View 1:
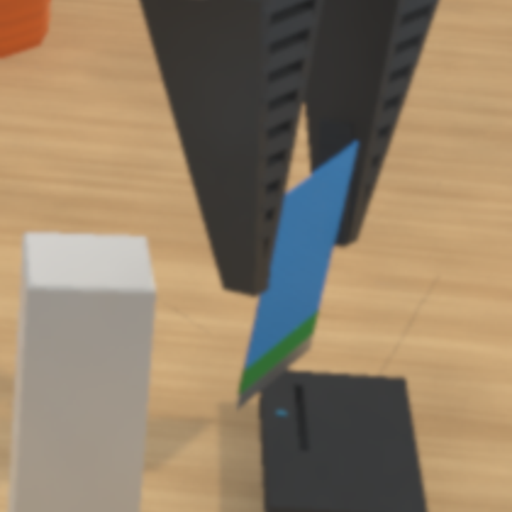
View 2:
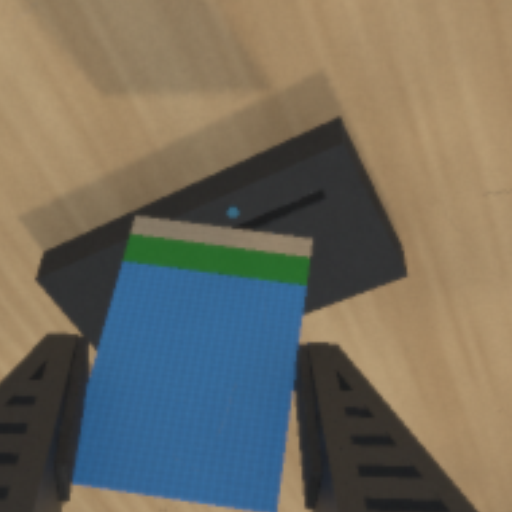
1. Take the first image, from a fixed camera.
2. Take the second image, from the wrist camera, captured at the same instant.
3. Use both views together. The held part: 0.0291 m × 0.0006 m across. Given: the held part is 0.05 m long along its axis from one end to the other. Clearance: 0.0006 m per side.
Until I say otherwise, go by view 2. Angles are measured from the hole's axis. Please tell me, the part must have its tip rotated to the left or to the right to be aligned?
To the left.
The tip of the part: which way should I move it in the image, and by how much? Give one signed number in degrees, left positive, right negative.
6°
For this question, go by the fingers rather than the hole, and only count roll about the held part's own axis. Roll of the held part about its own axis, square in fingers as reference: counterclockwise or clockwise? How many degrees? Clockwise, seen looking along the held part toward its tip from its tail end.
Counterclockwise, 1°
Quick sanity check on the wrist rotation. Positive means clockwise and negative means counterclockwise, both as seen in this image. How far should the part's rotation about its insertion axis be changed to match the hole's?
-31°
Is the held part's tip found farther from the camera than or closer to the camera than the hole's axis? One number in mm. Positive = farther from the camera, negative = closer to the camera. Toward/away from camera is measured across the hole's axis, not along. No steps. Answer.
-5.3
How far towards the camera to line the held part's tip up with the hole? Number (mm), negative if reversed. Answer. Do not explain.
-5.3
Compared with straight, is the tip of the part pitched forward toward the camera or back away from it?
The tip is pitched forward toward the camera.
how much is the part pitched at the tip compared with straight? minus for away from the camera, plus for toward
+10°
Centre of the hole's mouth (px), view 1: [301, 415]
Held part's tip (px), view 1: [272, 379]
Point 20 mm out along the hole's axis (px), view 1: [309, 324]
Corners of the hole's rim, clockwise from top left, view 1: [293, 383], [302, 383], [308, 450], [299, 449]
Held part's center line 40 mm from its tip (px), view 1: [310, 211]
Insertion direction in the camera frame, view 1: [-0.06, 0.93, 0.37]
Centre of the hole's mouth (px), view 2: [243, 228]
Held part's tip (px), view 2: [223, 228]
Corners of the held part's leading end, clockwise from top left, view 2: [139, 216], [308, 238], [308, 241], [139, 218]
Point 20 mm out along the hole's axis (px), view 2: [241, 303]
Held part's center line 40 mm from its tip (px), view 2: [180, 436]
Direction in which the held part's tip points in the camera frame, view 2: [0.15, -0.82, 0.54]
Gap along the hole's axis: 7.8 mm
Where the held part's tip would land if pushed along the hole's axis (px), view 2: [225, 201]
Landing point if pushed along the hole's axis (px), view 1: [269, 414]
